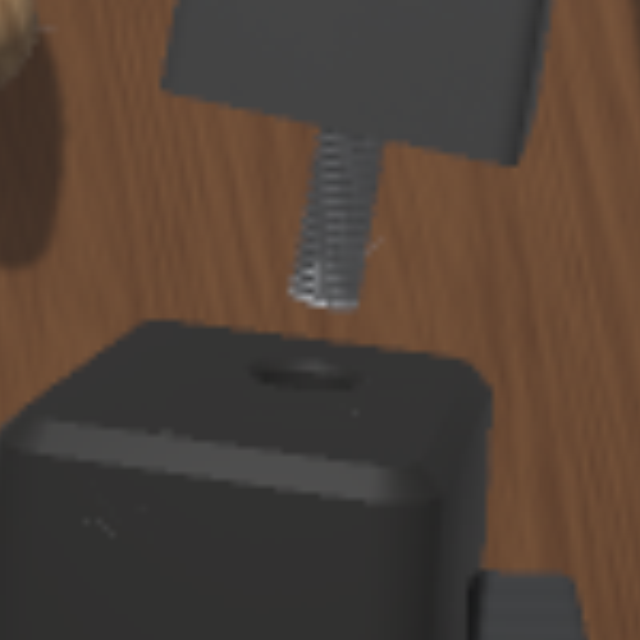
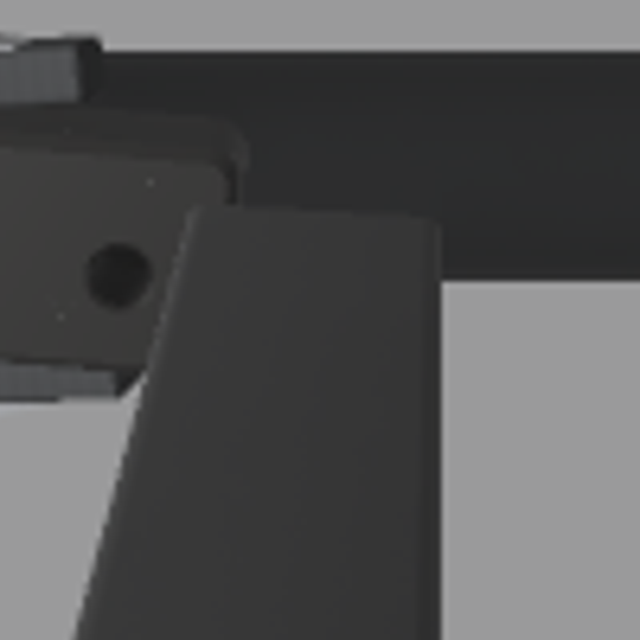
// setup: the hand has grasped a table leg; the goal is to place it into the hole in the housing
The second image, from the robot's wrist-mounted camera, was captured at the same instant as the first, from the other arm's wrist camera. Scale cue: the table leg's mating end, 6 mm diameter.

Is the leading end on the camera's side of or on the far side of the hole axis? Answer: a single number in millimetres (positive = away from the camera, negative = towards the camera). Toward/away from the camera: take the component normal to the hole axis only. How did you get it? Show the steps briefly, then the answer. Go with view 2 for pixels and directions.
View 2: leading end at (318, 271), hole at (120, 277)
View 1: leading end at (323, 299), hole at (305, 374)
Let g be the gap along the axis, d the offset away from view 2's camera, and s the offset to the right in view 2
s ≈ 23.0 mm
In view 2 it looks -7.9 mm out along the axis: 0.32 g + 0.94 d - 0.13 s = -7.9
In view 1 it looks 5.8 mm out along the axis: 0.98 g - 0.06 d + 0.21 s = 5.8
Solving: g = 0.7 mm, d = -5.4 mm
So: -5.4
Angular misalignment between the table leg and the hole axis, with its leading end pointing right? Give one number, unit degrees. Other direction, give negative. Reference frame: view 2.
1
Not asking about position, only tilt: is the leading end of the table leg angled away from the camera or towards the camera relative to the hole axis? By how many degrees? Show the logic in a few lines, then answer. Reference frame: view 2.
If it were straight, the table leg would be seen about 18° from end-on
It's seen about 24° from end-on
Its rear end leans 24 - 18 = 6° away from the camera, so its leading end points towards the camera
So: Towards, 6°
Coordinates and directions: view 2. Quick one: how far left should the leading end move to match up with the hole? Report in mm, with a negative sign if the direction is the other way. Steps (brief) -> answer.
Leading end at (318, 271), hole at (120, 277)
Gap along the axis ≈ 0.7 mm
Pushed straight in, it lands at (318, 269)
Its miss has a component of 193.4 px right
Scale that way ≈ 8.41 px/mm
Offset = 193.4 / 8.41 = 23.0 mm
So: 23.0
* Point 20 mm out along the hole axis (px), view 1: (325, 80)
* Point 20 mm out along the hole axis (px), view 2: (102, 334)
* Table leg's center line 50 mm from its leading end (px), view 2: (291, 487)
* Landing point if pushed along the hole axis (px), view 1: (323, 308)
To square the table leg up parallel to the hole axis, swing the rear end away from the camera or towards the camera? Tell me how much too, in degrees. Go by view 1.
Away, 3°
